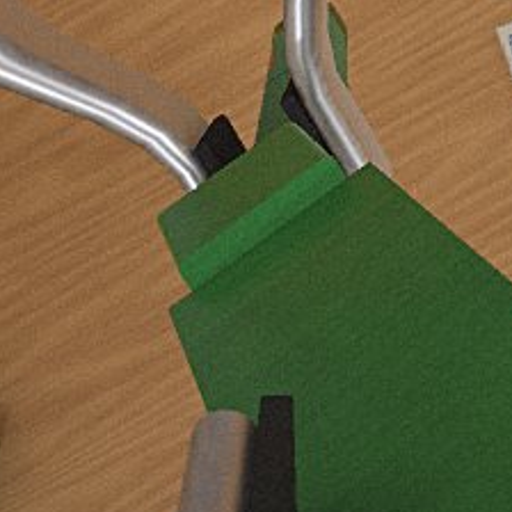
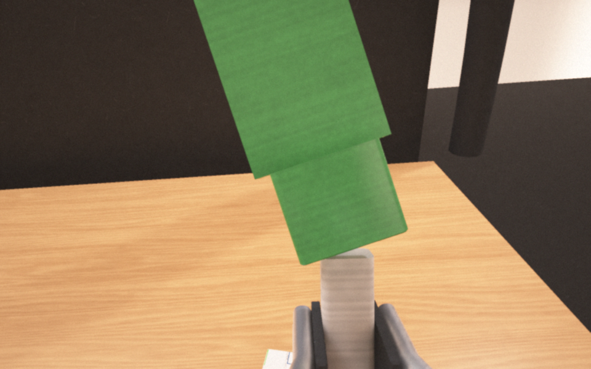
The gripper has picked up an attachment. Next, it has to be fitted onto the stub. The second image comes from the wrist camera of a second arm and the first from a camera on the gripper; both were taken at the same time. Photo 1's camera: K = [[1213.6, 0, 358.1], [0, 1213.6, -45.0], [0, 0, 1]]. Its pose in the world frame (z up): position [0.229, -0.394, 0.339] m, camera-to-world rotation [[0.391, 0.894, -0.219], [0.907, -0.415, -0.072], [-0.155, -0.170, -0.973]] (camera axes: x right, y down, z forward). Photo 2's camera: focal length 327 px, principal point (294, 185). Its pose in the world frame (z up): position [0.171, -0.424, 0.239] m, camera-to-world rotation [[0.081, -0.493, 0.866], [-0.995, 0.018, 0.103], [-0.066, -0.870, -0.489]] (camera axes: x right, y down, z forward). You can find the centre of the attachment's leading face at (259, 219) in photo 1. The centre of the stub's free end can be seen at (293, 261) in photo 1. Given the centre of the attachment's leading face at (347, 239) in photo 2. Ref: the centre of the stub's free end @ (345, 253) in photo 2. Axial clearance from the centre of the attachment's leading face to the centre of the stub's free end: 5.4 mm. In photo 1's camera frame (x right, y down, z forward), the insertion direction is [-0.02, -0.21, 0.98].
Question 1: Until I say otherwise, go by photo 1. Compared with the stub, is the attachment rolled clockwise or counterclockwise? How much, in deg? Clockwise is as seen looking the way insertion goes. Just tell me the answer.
counterclockwise, 1°
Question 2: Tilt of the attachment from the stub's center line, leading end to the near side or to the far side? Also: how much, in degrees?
far side, 8°
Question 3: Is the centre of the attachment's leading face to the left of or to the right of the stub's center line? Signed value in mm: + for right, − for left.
-4.5
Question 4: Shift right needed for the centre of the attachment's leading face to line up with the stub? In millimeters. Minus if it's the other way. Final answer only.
+4.5
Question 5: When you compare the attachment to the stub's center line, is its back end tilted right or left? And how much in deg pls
right, 15°
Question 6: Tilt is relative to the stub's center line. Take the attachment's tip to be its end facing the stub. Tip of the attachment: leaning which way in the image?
Left
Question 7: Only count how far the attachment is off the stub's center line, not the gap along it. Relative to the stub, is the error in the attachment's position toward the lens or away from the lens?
Toward the lens
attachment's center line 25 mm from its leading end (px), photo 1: (315, 297)
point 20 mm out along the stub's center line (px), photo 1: (286, 348)
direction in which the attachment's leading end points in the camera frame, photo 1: [-0.29, -0.09, 0.95]
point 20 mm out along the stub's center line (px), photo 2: (344, 161)
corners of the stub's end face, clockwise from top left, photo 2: (319, 249), (367, 247), (375, 258), (321, 259)
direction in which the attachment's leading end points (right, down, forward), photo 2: [0.32, 0.95, 0.04]
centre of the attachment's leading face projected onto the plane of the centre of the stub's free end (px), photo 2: (348, 267)
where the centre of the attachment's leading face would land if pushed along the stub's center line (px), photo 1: (262, 200)
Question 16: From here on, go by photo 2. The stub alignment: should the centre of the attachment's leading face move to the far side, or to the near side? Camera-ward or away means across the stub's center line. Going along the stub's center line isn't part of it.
far side
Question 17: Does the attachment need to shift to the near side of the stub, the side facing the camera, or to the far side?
far
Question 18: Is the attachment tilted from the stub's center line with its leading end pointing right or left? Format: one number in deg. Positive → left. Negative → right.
-17
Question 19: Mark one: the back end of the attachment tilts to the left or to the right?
left
